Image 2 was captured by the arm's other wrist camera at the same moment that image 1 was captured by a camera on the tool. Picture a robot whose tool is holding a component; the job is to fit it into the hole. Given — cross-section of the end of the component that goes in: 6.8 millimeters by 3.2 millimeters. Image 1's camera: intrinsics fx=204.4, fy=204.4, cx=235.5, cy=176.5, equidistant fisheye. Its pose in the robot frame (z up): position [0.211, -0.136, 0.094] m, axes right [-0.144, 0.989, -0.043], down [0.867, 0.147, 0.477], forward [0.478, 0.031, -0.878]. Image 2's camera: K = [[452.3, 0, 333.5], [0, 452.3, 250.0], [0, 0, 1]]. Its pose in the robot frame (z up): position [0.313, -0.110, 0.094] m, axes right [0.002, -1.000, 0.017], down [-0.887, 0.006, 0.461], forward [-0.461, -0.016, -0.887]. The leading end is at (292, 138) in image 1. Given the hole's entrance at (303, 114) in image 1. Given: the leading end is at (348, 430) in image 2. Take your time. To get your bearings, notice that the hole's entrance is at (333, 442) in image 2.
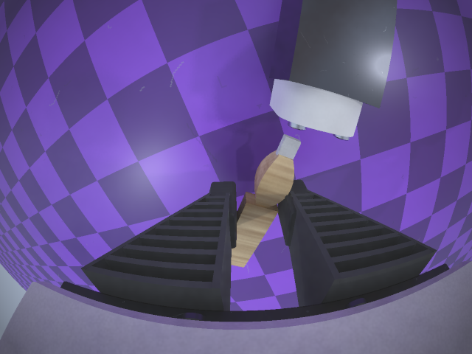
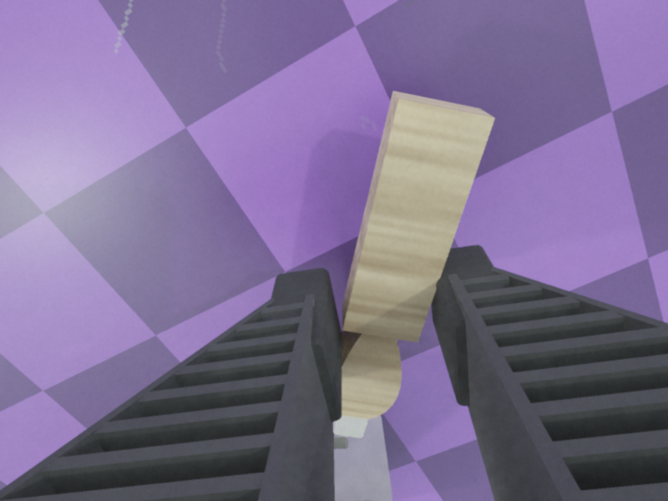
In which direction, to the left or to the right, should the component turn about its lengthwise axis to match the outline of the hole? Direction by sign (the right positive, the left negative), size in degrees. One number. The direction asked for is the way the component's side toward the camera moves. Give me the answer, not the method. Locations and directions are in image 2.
+2
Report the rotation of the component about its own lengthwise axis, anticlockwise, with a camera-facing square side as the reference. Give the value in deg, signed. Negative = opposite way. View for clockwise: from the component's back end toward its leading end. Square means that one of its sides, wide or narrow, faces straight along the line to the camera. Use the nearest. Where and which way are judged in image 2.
+14
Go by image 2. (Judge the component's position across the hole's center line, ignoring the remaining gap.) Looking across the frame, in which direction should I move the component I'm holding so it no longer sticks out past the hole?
To the left.
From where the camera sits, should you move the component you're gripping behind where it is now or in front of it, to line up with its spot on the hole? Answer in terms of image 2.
Behind
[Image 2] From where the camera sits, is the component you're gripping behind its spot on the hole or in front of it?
In front
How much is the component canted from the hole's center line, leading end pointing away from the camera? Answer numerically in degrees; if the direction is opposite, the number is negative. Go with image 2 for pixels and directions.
-1
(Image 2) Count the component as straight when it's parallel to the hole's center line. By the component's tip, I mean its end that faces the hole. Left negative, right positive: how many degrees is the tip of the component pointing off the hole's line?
-11°
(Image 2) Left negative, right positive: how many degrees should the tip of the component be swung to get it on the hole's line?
11°
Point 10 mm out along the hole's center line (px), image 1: (297, 138)
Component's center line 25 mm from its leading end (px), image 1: (266, 192)
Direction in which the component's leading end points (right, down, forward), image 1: [0.32, -0.82, -0.47]
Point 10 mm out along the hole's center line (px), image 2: (333, 412)
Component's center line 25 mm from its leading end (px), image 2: (373, 343)
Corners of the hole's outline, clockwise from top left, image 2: (318, 436), (347, 436), (348, 447), (318, 448)
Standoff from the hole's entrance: 9 mm
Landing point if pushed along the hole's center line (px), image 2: (347, 457)
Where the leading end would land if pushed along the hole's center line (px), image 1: (298, 115)
